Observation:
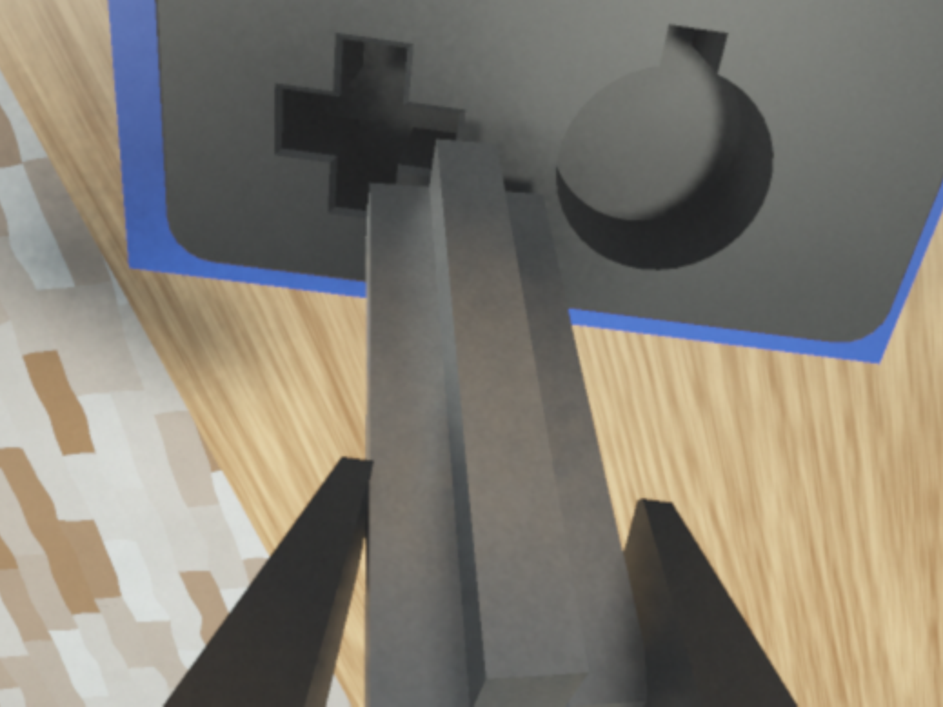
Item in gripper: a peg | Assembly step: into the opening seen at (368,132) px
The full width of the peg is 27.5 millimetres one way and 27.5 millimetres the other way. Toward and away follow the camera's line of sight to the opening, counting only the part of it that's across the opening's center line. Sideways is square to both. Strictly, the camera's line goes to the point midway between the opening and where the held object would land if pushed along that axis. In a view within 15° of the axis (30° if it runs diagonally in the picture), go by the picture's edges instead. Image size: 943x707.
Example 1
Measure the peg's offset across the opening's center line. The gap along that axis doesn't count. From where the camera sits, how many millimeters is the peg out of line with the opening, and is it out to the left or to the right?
17.1 mm, to the right
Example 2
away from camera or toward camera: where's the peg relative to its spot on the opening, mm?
away from camera, 5.0 mm
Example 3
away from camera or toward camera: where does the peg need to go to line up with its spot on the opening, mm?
toward camera, 5.0 mm
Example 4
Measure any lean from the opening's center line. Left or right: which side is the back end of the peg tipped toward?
Right
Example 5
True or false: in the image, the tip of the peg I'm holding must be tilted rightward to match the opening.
True
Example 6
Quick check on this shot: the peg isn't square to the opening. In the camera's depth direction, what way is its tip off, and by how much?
Toward the camera, 15°
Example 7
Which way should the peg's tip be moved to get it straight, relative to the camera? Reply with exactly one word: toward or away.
away
